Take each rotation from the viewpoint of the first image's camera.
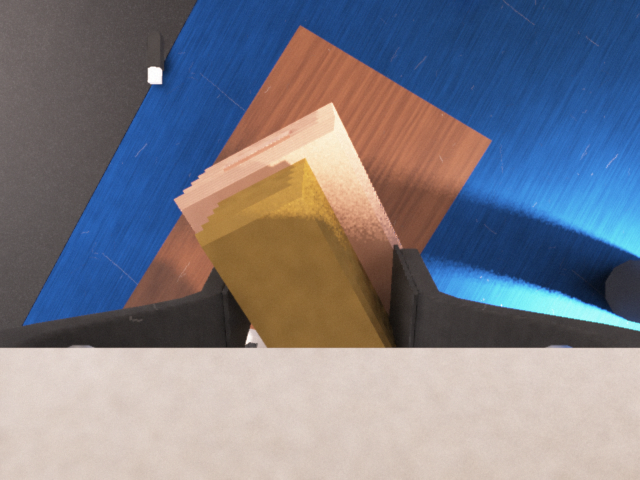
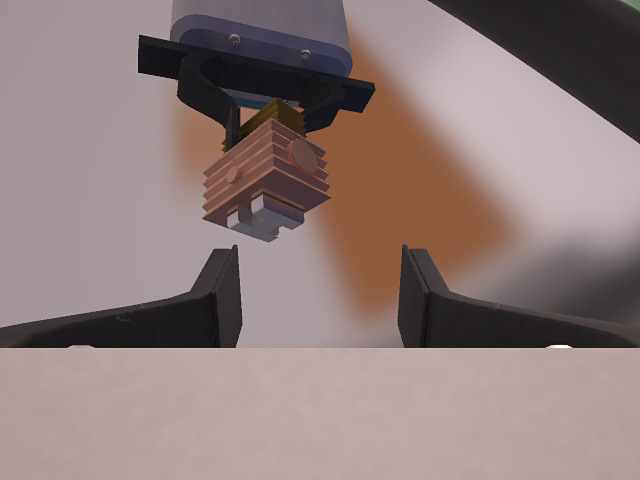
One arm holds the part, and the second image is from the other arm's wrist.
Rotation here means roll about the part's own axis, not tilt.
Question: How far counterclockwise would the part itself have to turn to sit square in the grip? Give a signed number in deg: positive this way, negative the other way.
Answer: -27.3
